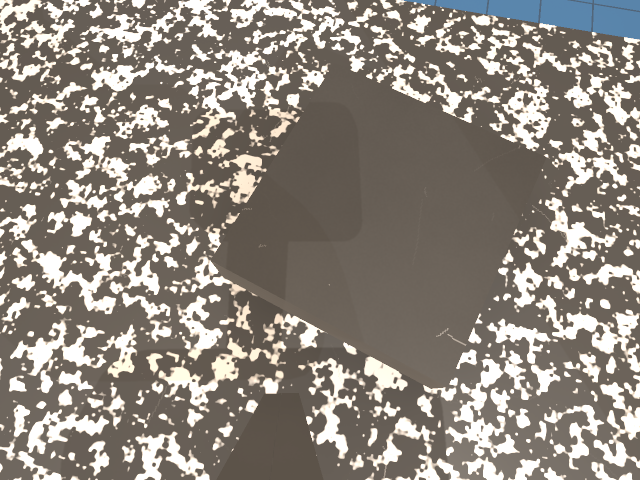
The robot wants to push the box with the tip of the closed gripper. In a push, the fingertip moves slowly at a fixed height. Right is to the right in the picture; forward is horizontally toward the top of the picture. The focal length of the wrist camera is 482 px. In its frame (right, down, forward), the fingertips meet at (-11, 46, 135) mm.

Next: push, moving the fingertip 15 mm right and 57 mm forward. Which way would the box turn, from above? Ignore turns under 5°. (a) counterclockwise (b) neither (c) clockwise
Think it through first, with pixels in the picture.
The push goes from (282, 403) to (334, 213).
In the picture, it goes mostly up.
The center of mass is at (380, 218). Projected to the push's height, it's at (382, 212).
The push's line passes left of the center of mass.
Pushing up, left of the center of mass, turns it clockwise.
Answer: c
